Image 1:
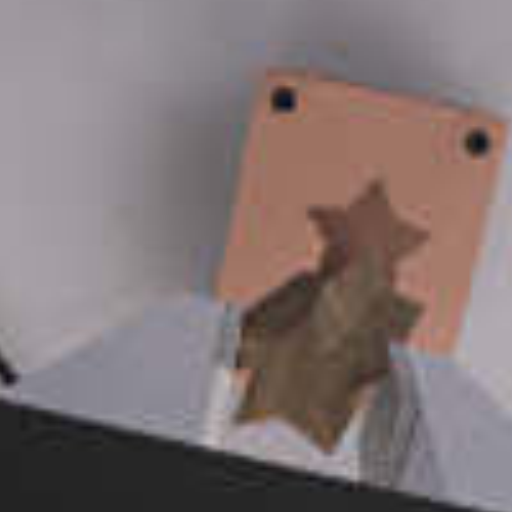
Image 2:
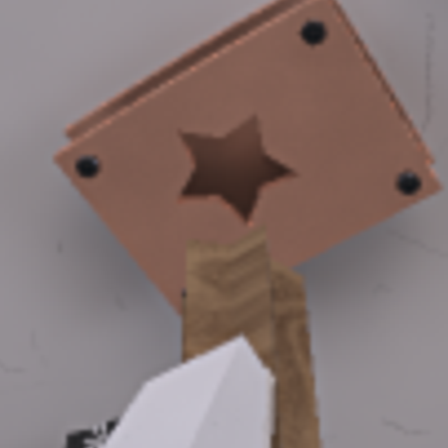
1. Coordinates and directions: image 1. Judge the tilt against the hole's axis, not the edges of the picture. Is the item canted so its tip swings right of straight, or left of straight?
Right
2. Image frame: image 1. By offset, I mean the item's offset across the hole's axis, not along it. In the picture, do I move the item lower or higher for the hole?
Move it higher in the picture.
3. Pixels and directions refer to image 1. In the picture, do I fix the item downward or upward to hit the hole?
Fix it upward in the picture.
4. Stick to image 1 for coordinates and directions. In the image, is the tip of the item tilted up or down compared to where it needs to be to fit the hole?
down
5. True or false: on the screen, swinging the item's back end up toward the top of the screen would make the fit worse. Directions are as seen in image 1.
True
